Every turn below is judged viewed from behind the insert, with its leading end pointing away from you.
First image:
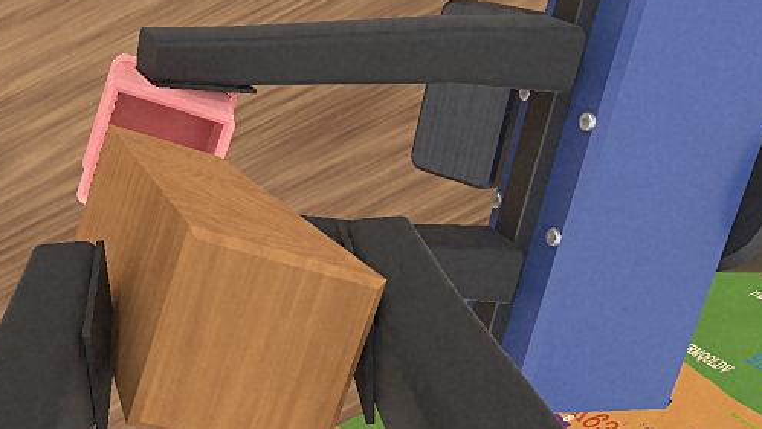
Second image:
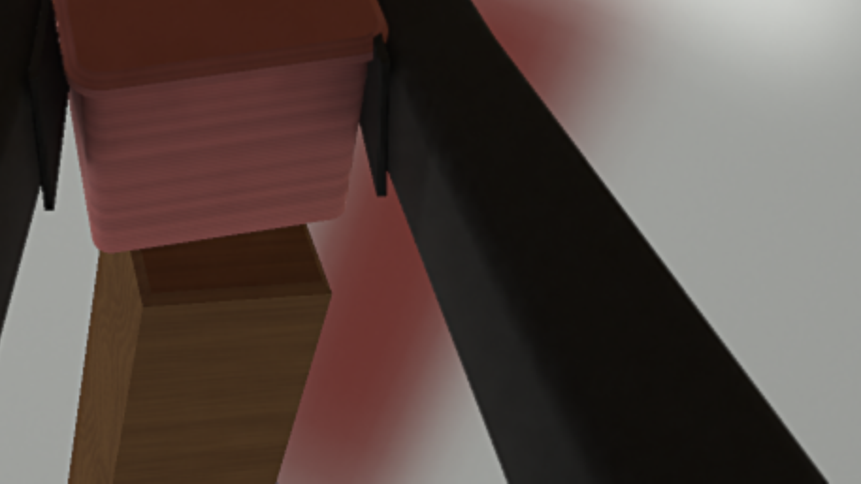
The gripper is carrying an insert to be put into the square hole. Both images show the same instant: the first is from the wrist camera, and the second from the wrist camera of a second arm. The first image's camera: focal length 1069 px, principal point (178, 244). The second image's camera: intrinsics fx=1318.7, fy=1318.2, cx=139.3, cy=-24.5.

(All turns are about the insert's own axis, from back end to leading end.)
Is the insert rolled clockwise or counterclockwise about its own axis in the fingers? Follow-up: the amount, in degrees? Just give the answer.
clockwise, 22 degrees

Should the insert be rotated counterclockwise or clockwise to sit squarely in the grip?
counterclockwise

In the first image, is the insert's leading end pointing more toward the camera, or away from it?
away
